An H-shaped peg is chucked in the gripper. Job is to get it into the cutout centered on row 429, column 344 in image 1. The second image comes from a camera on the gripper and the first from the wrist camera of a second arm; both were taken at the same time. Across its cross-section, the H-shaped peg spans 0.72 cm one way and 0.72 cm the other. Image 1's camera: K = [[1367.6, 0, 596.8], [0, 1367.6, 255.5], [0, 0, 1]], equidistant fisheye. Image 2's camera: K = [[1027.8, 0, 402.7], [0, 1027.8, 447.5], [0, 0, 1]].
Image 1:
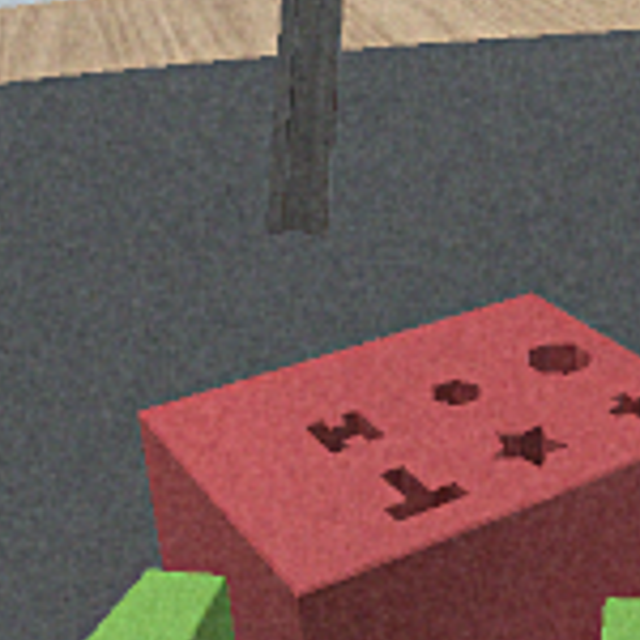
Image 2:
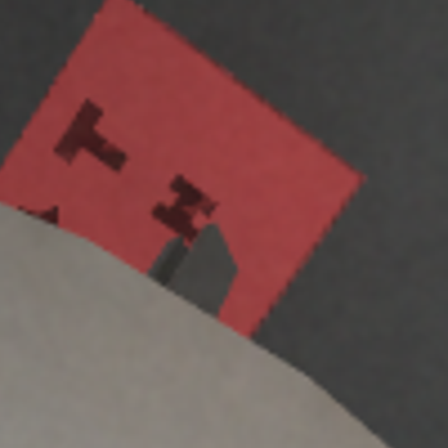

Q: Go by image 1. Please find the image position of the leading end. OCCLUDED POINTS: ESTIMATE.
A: (298, 229)
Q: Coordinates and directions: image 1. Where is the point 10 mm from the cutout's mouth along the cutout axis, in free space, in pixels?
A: (340, 360)
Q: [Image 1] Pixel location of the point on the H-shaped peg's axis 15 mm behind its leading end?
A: (305, 109)
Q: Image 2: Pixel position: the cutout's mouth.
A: (183, 209)
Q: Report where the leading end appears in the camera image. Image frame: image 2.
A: (204, 254)
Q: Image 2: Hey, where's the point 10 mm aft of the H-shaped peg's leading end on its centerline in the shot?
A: (191, 277)
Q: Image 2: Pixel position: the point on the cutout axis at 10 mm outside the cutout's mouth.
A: (171, 211)
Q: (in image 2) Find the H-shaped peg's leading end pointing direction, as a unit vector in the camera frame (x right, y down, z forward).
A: [0.00, -0.47, 0.88]
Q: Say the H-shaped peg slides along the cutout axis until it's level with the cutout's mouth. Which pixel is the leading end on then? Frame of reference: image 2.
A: (231, 242)
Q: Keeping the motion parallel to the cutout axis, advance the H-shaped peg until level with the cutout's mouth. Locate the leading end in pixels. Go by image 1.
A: (311, 401)
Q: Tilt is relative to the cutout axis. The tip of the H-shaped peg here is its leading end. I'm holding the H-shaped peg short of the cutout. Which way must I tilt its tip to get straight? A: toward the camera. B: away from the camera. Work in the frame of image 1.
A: B
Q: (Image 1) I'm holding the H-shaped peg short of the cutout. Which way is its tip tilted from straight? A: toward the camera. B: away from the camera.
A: A
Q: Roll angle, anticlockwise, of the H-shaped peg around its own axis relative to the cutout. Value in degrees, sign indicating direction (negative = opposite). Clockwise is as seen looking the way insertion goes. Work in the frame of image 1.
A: -32
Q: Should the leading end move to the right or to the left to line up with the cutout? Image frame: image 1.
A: right
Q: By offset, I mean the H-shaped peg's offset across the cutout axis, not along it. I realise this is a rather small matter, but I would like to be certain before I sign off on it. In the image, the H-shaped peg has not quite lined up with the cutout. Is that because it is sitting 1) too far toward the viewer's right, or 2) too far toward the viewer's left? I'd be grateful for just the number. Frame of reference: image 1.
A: 2
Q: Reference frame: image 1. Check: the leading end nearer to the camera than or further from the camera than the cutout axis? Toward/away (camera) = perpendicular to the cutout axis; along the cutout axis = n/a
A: further
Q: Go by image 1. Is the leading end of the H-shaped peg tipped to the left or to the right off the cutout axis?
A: left
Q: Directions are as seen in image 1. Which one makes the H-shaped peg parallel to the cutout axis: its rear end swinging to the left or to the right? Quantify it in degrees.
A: 7° left
